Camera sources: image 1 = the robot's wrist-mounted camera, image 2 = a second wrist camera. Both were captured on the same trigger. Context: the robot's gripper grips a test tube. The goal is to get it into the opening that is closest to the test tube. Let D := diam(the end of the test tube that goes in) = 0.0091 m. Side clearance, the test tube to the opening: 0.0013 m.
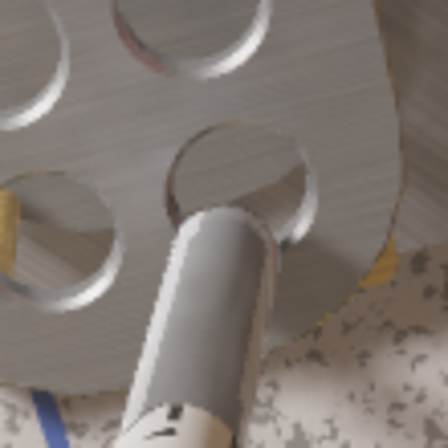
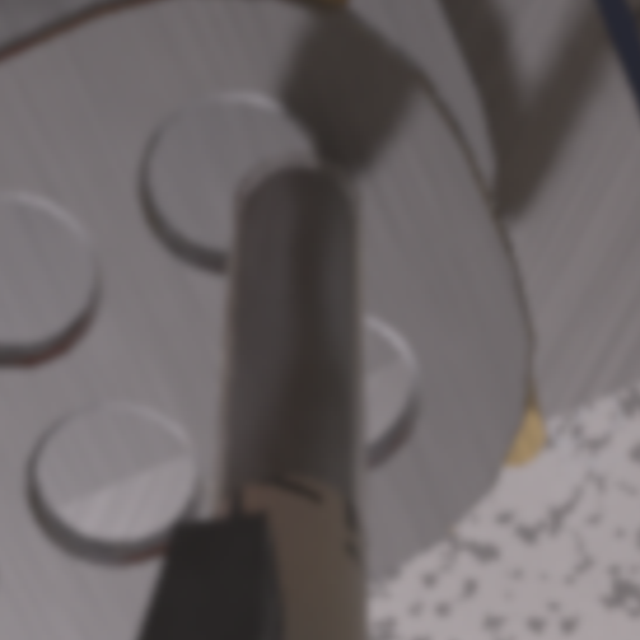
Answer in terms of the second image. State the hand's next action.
Swing the test tube's rear end 7° closer to the camera, pivoting on its tip. Move the test tube 4.5 mm left. Then push it straight in.
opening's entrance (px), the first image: (241, 193)
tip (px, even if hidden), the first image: (226, 253)
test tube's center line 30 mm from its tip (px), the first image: (194, 392)
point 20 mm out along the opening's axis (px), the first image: (251, 288)
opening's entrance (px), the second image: (232, 185)
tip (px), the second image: (297, 207)
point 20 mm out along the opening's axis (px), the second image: (232, 289)
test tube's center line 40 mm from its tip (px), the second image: (288, 518)
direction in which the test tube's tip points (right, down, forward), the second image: [0.03, -0.60, 0.80]
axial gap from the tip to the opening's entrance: 2.9 mm
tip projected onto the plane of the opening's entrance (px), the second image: (297, 193)
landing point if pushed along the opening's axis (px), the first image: (225, 240)

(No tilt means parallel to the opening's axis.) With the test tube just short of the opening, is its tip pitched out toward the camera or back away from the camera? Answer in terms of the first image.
Back away from the camera
